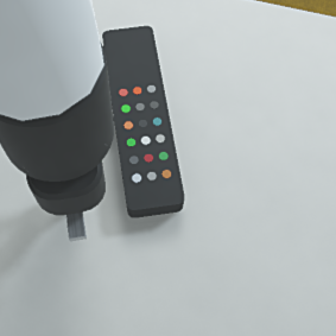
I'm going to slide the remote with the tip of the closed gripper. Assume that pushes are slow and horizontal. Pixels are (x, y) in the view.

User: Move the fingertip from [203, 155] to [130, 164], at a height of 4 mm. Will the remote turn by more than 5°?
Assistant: Yes.
